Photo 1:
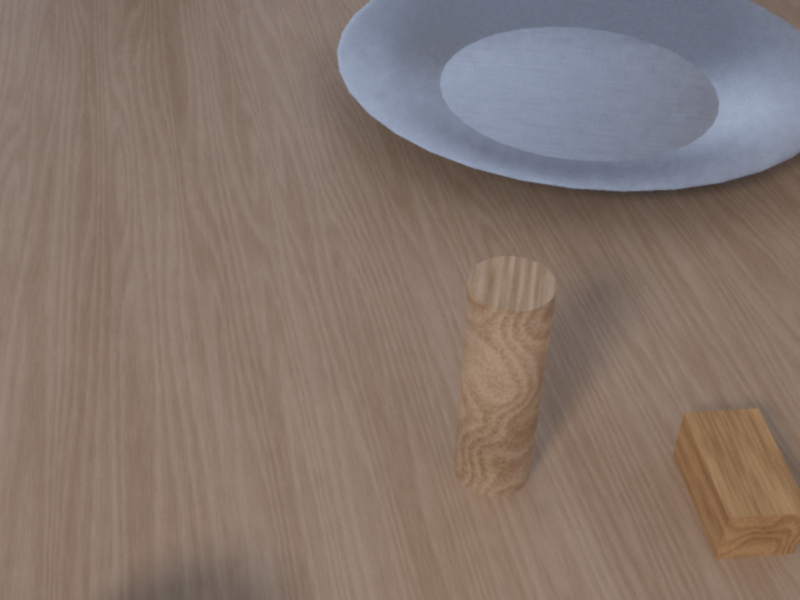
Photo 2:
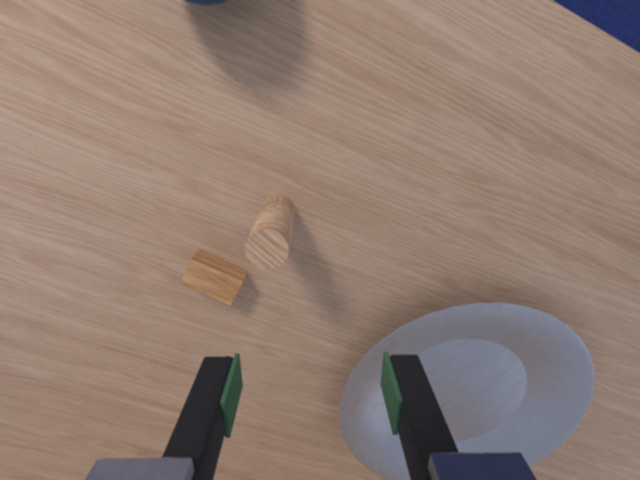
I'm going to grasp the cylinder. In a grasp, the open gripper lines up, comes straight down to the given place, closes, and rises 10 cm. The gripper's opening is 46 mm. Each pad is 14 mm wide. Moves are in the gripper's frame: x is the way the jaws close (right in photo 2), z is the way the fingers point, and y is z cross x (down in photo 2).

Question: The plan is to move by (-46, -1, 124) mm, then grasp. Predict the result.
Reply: A finger hits the cylinder on the way in.

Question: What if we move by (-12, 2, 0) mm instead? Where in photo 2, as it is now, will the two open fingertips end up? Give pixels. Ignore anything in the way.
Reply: (205, 374) and (345, 372)

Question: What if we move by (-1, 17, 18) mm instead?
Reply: (250, 370) and (366, 368)
